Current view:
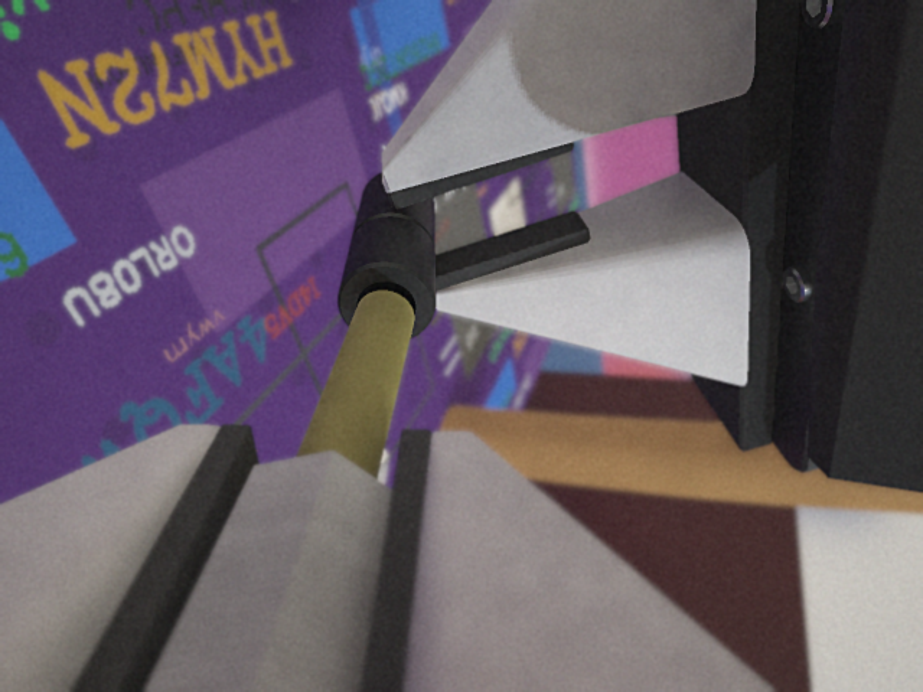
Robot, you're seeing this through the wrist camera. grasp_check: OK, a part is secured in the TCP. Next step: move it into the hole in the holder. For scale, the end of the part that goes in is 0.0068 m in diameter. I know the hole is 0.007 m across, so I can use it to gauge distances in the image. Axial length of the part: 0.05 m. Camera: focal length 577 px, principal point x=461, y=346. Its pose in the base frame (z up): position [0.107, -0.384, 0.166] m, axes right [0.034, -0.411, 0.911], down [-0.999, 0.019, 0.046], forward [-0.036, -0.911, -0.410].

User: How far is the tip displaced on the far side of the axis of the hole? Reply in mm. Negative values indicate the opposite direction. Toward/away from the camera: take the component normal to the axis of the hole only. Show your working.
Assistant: Tip at x=385, y=316, hole at x=386, y=306
Gap along the axis ≈ 2.0 mm
Pushed straight in, it lands at x=386, y=306
Its miss has a component of 0.1 px to the near side
Scale that way ≈ 6.89 px/mm
Offset = 0.1 / 6.89 = 0.0 mm
Answer: 0.0
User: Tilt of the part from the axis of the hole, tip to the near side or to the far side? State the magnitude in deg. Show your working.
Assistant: Tip at x=385, y=316
30 mm back along its center line: x=319, y=522
If it were straight, that would be at x=359, y=544
The difference has a component of 16.7 px to the near side
At about 7.79 px/mm, that's 16.7 / 7.79 = 2.1 mm
Its back end leans asin(2.1 / 30) = 4° that way, so its tip points to the far side
Answer: far side, 4°
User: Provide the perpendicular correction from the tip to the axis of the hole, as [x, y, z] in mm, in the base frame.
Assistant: [0.0, 0.0, 0.0]
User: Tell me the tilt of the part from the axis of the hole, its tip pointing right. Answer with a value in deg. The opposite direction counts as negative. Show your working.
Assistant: Tip at x=385, y=316
30 mm back along its center line: x=319, y=522
If it were straight, that would be at x=359, y=544
The difference has a component of 41.4 px left
At about 13.6 px/mm, that's 41.4 / 13.6 = 3.0 mm
Its back end leans asin(3.0 / 30) = 6° that way, so its tip points right
Answer: 6
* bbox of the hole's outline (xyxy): [357, 281, 415, 330]
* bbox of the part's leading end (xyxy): [356, 290, 414, 340]
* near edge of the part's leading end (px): x=388, y=290
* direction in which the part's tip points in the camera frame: [0.05, -0.55, 0.84]
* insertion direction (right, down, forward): [-0.04, -0.62, 0.78]
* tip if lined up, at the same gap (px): x=385, y=316
